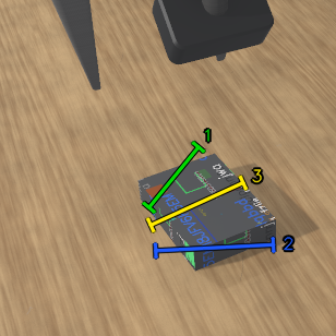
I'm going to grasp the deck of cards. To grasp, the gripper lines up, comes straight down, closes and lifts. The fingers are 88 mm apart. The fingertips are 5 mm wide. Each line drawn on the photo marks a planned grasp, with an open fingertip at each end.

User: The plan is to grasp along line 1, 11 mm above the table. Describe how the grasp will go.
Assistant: It slips out as the fingers close.
